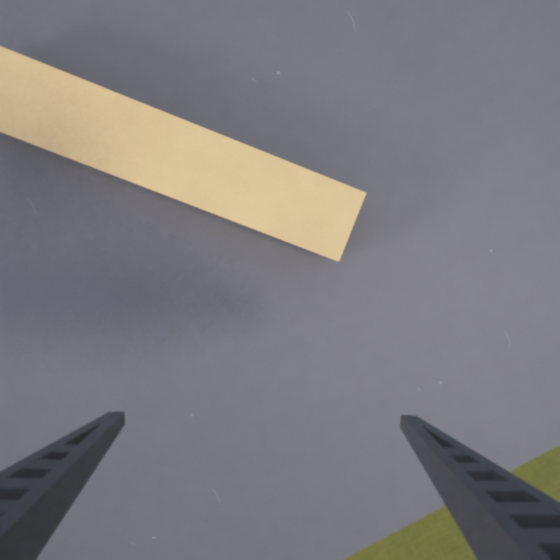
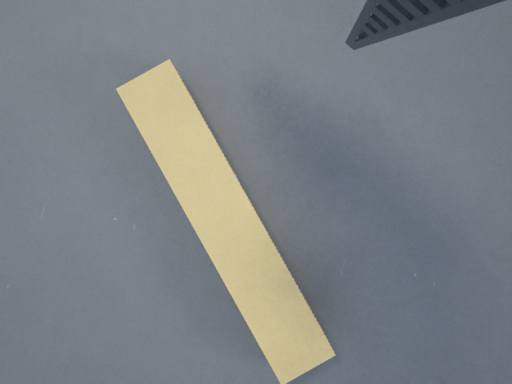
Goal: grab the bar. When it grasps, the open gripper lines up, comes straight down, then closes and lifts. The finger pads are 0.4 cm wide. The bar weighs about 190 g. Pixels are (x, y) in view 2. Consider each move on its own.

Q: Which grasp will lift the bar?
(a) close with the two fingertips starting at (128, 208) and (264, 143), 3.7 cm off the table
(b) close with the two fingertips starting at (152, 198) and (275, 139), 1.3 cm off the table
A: (b)

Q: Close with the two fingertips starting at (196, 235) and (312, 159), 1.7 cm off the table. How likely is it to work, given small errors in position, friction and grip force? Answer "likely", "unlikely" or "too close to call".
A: likely

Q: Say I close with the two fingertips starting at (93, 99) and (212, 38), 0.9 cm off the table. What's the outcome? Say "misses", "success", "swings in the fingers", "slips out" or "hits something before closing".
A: misses

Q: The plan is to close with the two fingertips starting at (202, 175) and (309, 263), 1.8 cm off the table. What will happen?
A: A finger hits the bar on the way in.

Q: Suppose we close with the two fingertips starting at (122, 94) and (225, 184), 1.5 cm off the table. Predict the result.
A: A finger hits the bar on the way in.
